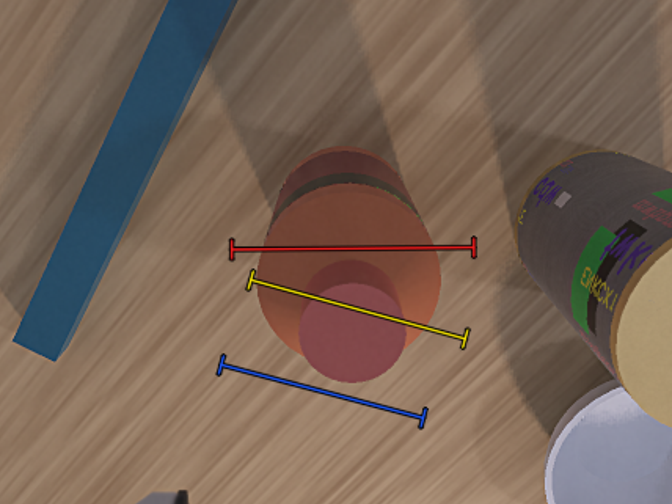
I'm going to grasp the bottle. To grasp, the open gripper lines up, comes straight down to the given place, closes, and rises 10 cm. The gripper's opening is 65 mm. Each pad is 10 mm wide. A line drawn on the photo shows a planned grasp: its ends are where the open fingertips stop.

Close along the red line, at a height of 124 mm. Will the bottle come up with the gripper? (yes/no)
no
